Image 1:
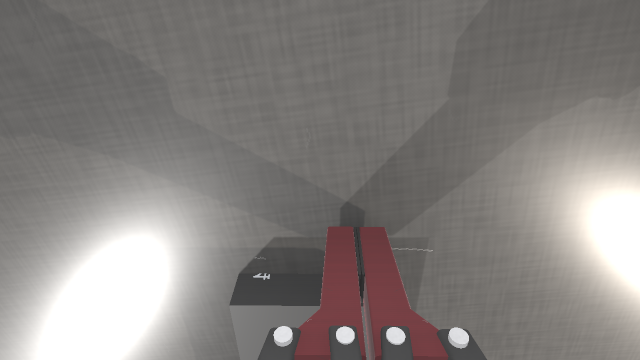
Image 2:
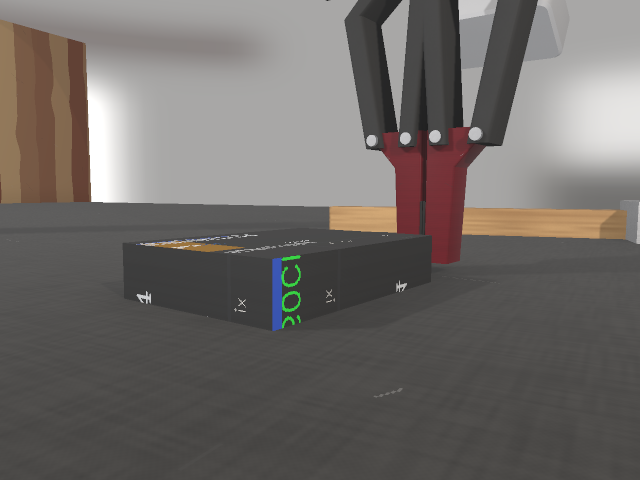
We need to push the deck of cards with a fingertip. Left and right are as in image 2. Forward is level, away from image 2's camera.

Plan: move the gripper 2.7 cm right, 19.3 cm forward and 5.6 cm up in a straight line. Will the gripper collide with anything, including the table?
No.
